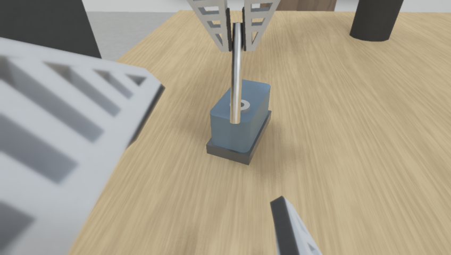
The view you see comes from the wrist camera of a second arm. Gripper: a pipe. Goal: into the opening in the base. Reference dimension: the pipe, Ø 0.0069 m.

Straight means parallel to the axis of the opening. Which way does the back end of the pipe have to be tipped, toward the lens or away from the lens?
Toward the lens

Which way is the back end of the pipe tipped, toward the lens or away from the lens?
Away from the lens

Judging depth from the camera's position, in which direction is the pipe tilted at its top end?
Away from the camera's position

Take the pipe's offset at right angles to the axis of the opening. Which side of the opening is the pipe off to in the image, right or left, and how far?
Left, 3.3 mm

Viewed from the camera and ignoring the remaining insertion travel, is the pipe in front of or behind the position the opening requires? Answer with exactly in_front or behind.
in_front
